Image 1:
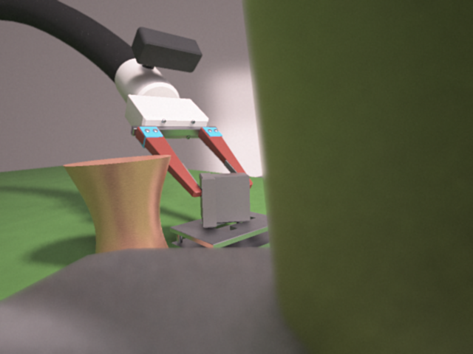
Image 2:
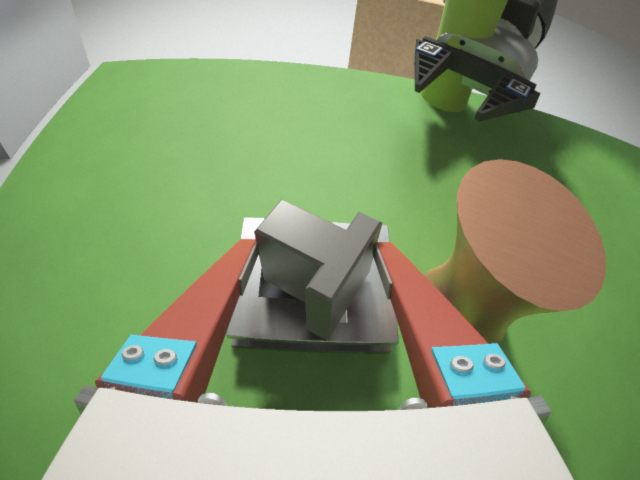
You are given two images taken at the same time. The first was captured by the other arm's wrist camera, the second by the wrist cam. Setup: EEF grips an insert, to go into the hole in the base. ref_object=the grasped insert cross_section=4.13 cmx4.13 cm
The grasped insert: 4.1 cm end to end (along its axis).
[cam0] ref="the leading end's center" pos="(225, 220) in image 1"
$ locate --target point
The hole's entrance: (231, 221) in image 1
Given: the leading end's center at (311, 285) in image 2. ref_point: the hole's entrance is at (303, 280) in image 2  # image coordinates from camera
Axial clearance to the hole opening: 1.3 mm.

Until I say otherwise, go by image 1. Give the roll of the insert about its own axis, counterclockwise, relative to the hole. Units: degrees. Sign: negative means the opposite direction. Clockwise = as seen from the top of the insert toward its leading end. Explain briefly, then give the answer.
Across its leading end, its midline runs from (203, 221) to (246, 218)
Matched to the hole, that would run from (207, 224) to (242, 216)
So it's rolled about 30° clockwise
Answer: -30
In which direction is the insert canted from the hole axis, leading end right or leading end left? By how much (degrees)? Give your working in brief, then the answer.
Leading end at (225, 220)
30 mm back along its center line: (224, 187)
If it were straight, that would be at (222, 187)
The difference has a component of 1.8 px right
At about 1.14 px/mm, that's 1.8 / 1.14 = 1.6 mm
Its top leans asin(1.6 / 30) = 3° that way, so its leading end points left
Answer: left, 3°
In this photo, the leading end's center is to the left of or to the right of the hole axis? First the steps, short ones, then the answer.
Leading end at (225, 220), hole at (231, 221)
Gap along the axis ≈ 1.3 mm
Pushed straight in, it lands at (225, 221)
Its miss has a component of 5.7 px left
Scale that way ≈ 1.12 px/mm
Offset = 5.7 / 1.12 = 5.1 mm
Answer: left
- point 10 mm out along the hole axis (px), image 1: (230, 210)
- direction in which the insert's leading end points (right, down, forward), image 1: [0.02, 0.99, 0.13]
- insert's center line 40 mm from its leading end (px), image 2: (311, 236)
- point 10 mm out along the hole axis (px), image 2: (304, 270)
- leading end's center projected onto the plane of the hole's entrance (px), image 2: (311, 286)
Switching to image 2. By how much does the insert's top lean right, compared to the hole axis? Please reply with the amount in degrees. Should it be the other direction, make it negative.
-3
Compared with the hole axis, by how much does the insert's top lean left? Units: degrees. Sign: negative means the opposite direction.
3
